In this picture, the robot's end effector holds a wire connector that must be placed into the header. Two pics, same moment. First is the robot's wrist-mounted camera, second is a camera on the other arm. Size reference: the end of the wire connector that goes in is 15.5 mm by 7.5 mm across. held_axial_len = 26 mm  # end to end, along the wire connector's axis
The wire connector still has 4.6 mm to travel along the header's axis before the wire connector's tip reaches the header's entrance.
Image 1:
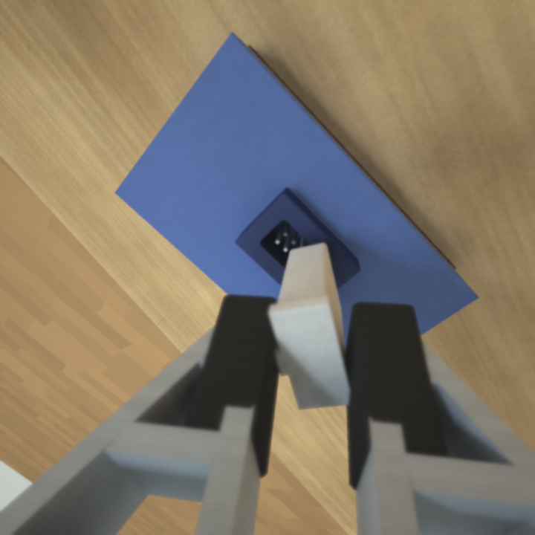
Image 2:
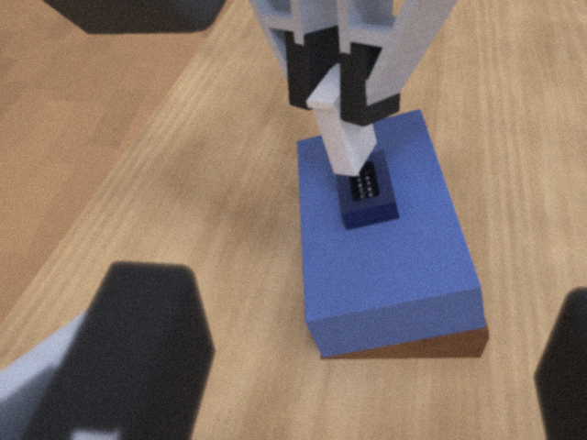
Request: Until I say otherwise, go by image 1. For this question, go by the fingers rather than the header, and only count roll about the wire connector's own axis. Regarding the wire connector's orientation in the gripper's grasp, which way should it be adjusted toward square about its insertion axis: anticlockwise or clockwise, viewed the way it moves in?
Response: Clockwise
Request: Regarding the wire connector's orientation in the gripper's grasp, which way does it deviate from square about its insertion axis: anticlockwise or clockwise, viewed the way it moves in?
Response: Anticlockwise
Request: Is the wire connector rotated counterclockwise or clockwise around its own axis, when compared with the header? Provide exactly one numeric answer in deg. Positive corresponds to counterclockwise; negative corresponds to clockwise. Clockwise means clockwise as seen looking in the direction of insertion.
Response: -31
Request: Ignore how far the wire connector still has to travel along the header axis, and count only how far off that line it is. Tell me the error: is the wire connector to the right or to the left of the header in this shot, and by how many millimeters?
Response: To the right, 5 millimeters
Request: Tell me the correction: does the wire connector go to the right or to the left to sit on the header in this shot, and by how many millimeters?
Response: To the left, 5 millimeters
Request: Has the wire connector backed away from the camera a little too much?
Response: Yes
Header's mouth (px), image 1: (297, 256)
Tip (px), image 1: (316, 280)
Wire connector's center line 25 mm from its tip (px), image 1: (312, 355)
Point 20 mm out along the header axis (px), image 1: (288, 300)
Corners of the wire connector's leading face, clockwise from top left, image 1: (289, 249), (326, 241), (341, 309), (306, 315)
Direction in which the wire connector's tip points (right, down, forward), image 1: [0.15, -0.39, 0.91]
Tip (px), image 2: (355, 157)
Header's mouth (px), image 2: (363, 180)
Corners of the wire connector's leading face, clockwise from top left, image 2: (355, 139), (377, 142), (356, 177), (333, 174)
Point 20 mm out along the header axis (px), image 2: (347, 125)
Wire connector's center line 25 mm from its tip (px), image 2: (334, 85)
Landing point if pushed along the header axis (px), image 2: (359, 169)
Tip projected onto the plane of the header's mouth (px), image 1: (316, 271)
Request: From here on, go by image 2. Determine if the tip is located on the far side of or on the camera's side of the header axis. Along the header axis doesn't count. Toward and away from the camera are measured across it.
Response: Far side
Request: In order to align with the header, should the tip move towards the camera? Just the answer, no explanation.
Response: Yes
